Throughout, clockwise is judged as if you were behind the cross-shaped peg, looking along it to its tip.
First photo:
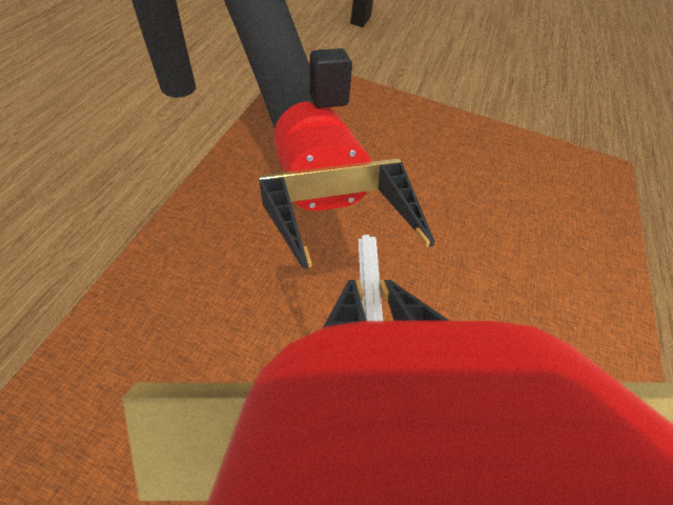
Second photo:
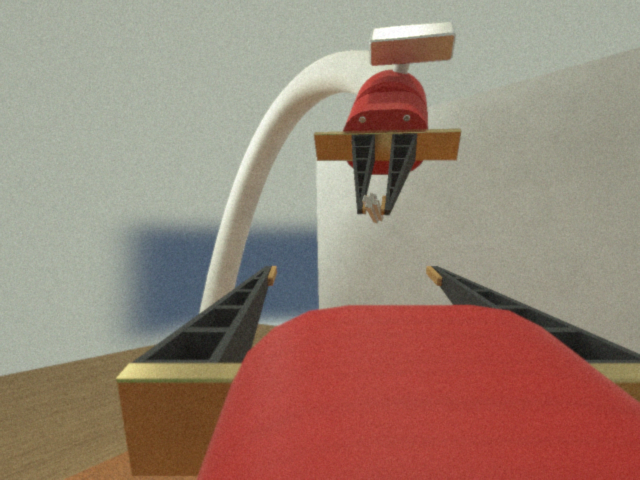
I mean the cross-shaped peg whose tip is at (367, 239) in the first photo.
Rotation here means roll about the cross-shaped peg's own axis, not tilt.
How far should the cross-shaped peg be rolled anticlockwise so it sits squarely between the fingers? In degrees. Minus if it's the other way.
-17
